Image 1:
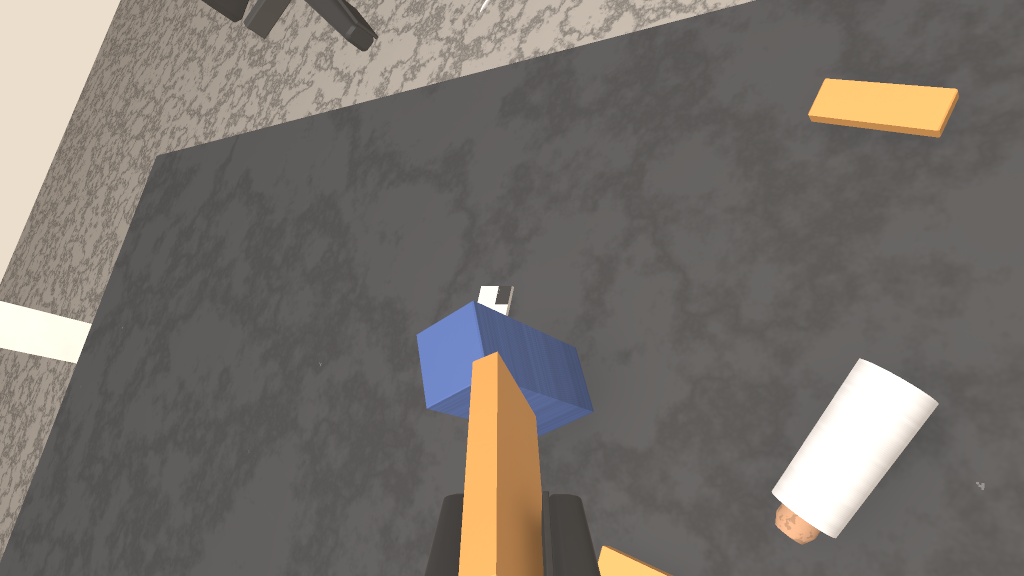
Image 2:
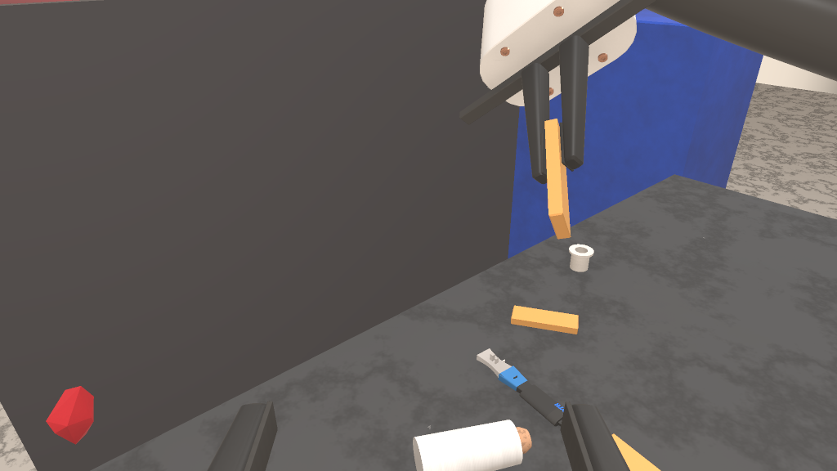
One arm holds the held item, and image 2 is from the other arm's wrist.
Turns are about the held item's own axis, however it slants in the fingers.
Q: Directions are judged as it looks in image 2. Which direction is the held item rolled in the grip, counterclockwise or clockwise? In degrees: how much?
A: Clockwise, 25.7°
